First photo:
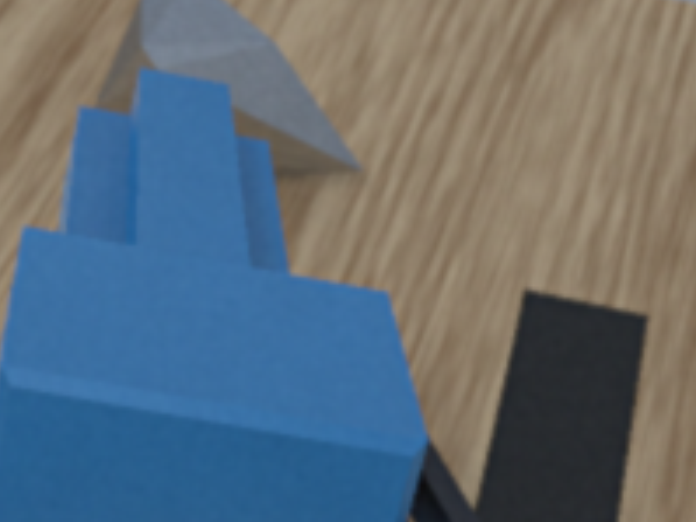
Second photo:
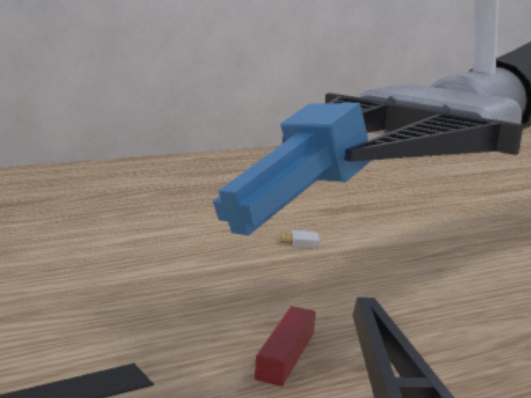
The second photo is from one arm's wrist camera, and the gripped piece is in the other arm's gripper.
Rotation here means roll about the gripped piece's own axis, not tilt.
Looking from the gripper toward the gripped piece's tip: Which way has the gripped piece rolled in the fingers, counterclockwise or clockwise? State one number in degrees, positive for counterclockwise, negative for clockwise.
-10
